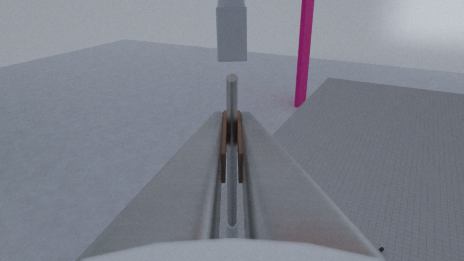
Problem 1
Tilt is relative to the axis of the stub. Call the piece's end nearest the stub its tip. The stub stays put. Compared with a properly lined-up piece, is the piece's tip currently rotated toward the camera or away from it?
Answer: The tip is rotated 10° toward the camera.

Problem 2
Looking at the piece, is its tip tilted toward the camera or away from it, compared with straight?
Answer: toward

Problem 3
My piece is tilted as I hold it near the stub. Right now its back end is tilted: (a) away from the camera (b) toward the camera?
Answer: a

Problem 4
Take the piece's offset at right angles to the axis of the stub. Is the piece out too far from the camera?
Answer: No

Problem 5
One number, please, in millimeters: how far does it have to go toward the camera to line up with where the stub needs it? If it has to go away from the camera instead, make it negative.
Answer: -2.9 mm

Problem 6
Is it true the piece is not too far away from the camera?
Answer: Yes
